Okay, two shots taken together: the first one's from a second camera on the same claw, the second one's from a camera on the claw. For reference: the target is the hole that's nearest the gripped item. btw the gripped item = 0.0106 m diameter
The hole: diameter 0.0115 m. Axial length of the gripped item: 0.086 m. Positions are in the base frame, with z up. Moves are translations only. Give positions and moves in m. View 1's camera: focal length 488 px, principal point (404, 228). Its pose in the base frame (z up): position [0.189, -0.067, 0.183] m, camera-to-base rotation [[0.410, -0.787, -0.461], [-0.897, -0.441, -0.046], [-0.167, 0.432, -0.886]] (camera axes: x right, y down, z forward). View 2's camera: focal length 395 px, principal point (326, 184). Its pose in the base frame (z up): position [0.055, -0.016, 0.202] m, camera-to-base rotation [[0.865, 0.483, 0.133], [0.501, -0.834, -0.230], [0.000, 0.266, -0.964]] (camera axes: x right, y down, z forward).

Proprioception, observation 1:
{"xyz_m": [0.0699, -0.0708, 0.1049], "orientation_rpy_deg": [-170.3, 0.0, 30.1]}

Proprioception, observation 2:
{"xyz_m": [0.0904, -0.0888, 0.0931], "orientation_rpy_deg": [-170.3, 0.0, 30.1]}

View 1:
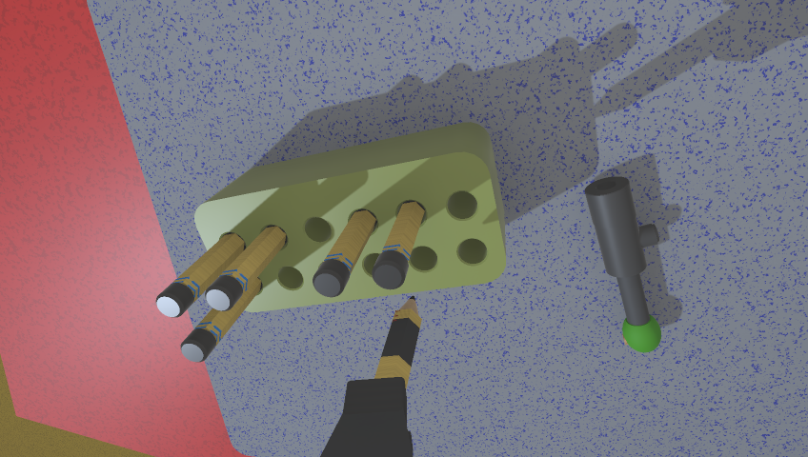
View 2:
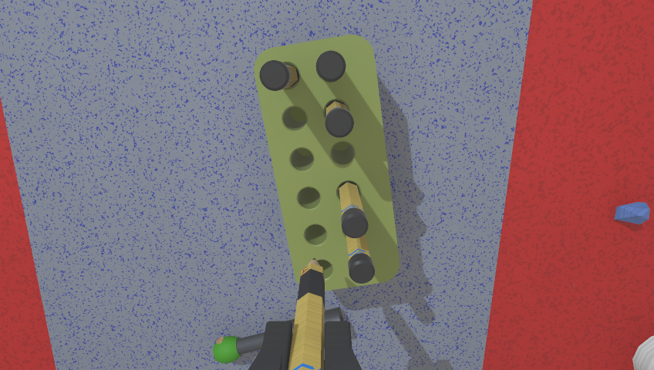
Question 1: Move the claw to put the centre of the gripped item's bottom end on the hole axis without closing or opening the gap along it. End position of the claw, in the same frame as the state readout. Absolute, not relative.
[0.0904, -0.0888, 0.0931]
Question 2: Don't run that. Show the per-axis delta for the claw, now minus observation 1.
[0.0205, -0.0180, -0.0118]
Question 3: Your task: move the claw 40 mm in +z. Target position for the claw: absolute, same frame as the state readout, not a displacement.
[0.0904, -0.0888, 0.1331]
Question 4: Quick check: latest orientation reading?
[-170.3, 0.0, 30.1]
